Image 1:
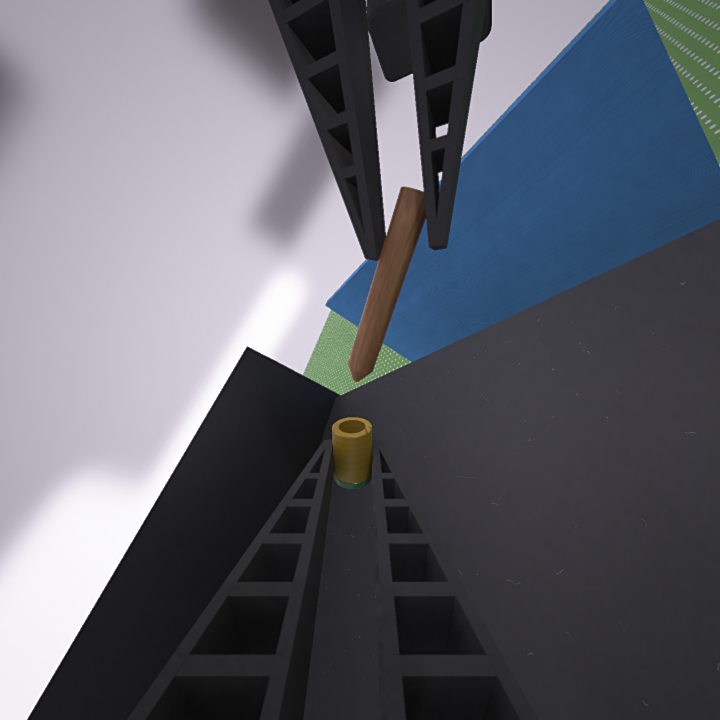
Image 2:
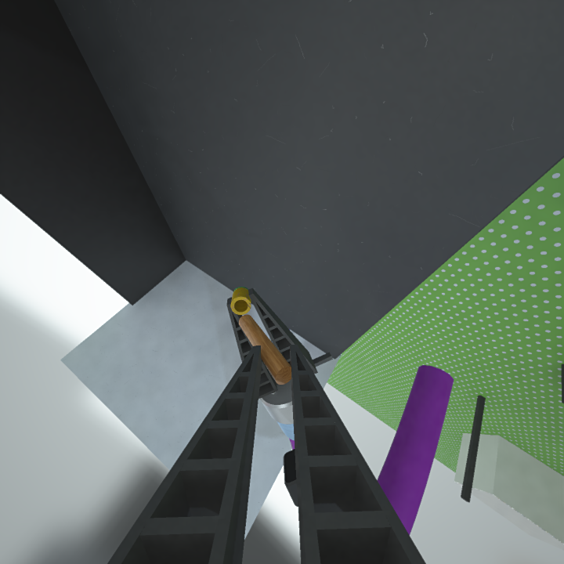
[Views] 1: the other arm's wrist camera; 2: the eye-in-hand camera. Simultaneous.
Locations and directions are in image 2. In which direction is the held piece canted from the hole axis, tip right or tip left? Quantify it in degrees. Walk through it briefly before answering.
Tip at (243, 317)
50 mm back along its center line: (265, 348)
If it were straight, that would be at (241, 352)
The difference has a component of 23.6 px right
At about 1.48 px/mm, that's 23.6 / 1.48 = 15.9 mm
Its rear end leans asin(15.9 / 50) = 19° that way, so its tip points left
Answer: 19 degrees left
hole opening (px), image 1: (352, 426)
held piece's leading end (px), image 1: (356, 380)
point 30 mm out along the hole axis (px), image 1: (350, 368)
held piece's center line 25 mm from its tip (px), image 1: (371, 331)
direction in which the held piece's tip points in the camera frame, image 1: [-0.29, 0.88, 0.38]
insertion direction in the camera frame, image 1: [0.01, 0.96, 0.28]
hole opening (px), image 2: (241, 306)
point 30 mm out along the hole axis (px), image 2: (239, 320)
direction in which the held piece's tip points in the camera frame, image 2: [-0.46, -0.30, 0.84]
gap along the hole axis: 24.4 mm
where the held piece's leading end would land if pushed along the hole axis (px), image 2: (243, 305)
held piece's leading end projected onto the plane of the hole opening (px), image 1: (356, 426)
